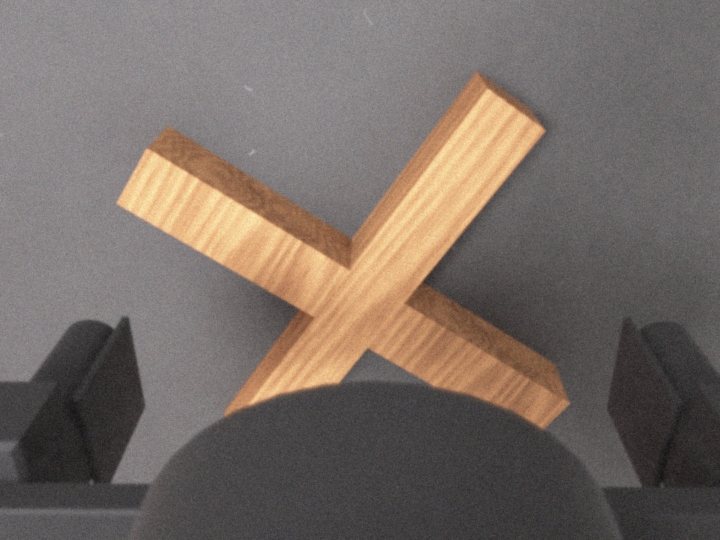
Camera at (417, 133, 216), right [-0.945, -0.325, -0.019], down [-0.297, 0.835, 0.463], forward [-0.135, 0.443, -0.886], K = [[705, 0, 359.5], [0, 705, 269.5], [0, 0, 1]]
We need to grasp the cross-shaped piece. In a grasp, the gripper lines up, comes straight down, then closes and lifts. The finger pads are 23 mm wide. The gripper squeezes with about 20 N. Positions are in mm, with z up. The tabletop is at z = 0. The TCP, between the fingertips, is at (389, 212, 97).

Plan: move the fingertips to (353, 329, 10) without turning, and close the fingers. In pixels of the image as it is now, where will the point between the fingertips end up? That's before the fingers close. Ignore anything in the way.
(362, 491)

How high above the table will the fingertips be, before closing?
10 mm

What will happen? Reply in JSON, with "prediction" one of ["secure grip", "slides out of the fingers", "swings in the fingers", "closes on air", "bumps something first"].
{"prediction": "closes on air"}
